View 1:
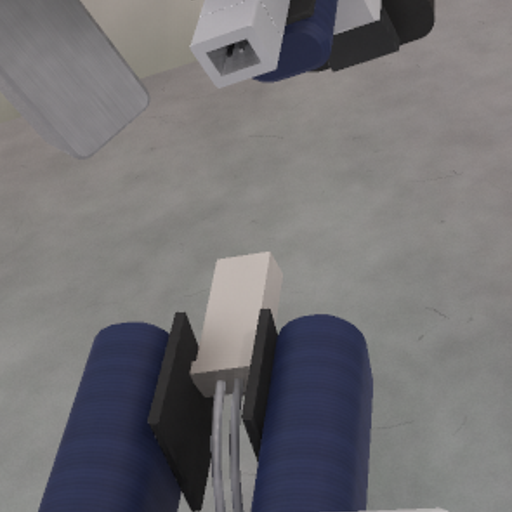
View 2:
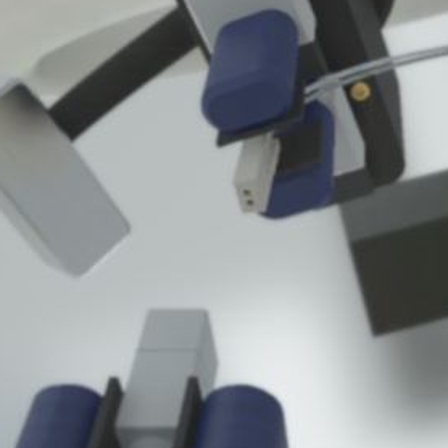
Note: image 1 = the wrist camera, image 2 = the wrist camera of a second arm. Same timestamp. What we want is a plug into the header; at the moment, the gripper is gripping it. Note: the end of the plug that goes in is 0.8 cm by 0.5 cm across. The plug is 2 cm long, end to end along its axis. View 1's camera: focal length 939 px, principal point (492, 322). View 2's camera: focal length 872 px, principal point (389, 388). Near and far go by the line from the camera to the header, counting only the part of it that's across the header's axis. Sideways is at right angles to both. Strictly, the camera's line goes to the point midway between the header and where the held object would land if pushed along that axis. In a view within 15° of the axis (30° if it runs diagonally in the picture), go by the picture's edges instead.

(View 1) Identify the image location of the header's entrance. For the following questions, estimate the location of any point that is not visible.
(233, 57)

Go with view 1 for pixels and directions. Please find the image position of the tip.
(250, 265)

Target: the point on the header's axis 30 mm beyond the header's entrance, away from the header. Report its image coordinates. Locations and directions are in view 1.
(206, 166)

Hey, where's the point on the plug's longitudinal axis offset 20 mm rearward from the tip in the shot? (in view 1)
(230, 379)

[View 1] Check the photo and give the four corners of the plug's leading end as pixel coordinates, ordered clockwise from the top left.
(217, 258), (270, 249), (283, 272), (231, 280)

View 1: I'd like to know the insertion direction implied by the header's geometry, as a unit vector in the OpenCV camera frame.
[-0.03, -0.76, 0.65]

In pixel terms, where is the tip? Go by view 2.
(248, 197)

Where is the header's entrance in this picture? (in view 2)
(184, 338)

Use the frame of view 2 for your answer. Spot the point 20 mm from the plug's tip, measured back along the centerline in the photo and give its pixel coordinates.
(261, 144)

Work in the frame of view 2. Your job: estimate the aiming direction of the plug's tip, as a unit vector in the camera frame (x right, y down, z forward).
[-0.03, 0.74, -0.67]

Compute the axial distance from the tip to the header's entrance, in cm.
5.18 cm

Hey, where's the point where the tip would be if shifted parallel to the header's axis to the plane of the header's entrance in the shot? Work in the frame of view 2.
(214, 378)

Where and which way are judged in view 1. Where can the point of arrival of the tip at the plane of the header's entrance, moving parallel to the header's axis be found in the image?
(289, 58)

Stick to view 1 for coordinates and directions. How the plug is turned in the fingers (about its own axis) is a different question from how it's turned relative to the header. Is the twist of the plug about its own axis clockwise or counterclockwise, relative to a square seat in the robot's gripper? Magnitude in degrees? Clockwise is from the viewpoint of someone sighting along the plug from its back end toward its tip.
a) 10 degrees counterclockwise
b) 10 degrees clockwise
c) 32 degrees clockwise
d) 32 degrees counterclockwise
a

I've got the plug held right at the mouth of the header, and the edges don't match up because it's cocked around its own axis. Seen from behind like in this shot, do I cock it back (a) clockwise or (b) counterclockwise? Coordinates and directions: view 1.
b

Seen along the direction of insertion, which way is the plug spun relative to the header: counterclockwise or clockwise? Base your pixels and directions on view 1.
It's spun clockwise.

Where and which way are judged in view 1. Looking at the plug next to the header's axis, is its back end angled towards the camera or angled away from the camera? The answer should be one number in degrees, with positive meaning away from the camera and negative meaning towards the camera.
+2

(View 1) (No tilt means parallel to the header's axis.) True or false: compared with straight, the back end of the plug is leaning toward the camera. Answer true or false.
false

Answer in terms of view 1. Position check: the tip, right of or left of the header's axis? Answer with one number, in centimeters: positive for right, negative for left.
+0.93

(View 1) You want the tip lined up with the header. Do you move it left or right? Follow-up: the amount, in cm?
left, 0.93 cm

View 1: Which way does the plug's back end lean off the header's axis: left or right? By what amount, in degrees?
right, 1 degree

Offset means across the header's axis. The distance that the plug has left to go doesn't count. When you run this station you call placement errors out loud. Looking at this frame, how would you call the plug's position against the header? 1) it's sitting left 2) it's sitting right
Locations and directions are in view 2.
2

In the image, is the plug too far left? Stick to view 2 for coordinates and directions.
No

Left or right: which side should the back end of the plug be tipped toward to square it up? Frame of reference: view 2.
Left

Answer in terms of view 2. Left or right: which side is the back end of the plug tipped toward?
Right
